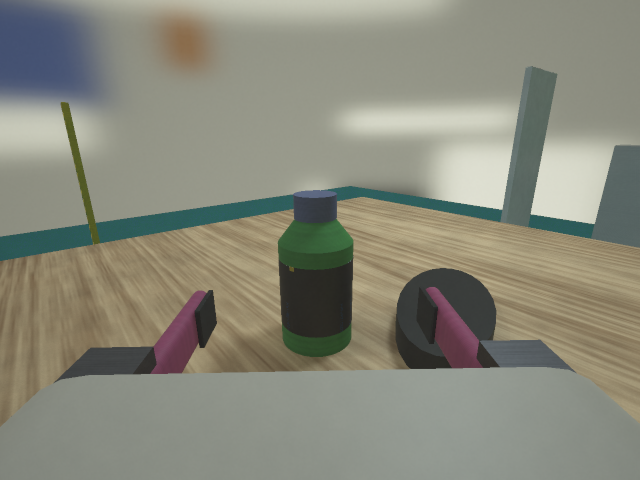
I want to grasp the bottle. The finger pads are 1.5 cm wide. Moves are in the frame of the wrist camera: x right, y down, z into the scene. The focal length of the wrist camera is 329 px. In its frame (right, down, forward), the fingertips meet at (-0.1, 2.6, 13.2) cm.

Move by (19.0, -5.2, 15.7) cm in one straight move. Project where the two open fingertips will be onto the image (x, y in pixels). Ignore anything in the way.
(488, 210) and (580, 209)

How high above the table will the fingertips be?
7.6 cm

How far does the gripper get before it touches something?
All the way

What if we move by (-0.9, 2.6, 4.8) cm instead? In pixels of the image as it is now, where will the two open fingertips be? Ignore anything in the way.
(226, 336) and (374, 333)

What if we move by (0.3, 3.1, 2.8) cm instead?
(240, 358) and (406, 355)

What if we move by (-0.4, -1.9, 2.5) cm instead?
(224, 255) and (394, 253)

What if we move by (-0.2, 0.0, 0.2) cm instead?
(212, 304) and (411, 301)
